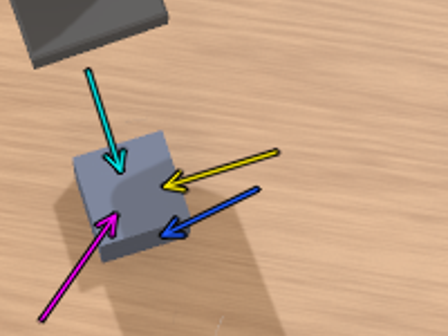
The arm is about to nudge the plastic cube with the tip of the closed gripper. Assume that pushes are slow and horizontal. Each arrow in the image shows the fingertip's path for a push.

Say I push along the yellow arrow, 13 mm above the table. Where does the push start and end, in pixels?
From (276, 152) to (165, 186)

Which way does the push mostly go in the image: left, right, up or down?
left

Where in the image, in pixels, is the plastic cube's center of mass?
(131, 197)

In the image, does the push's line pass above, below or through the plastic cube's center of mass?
Through it

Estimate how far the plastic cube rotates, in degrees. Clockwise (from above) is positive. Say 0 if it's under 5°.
0
